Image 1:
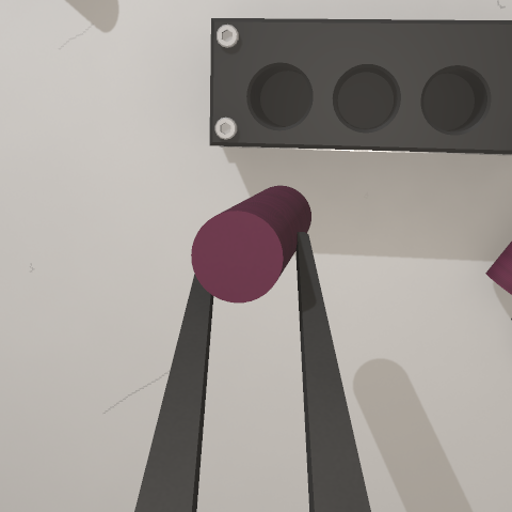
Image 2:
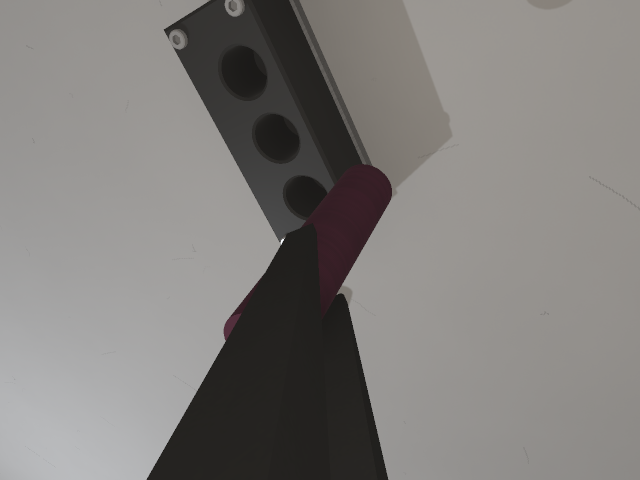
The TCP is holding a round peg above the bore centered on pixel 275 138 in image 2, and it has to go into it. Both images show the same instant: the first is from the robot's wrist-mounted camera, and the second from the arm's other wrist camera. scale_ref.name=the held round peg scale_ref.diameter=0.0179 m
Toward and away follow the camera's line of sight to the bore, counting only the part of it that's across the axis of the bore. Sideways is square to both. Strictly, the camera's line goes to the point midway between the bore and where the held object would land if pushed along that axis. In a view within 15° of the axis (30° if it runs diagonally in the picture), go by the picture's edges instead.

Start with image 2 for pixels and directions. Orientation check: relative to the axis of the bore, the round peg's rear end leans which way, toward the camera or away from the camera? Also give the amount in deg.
2° away

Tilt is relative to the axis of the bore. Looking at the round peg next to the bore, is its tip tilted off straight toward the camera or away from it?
Its tip is tilted off toward the camera.
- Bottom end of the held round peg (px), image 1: (280, 216)
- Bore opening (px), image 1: (366, 98)
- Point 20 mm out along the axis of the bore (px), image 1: (367, 97)
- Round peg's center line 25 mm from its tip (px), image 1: (269, 226)
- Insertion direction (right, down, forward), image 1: [0.13, -0.16, 0.98]
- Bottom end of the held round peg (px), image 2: (365, 189)
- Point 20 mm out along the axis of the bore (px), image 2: (251, 159)
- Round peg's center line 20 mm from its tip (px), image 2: (345, 219)
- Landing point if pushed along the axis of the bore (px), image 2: (380, 167)
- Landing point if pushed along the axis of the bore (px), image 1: (286, 209)

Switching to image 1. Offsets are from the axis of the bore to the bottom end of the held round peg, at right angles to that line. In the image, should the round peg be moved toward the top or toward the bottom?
Top

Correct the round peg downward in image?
No

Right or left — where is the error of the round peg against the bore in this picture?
Left
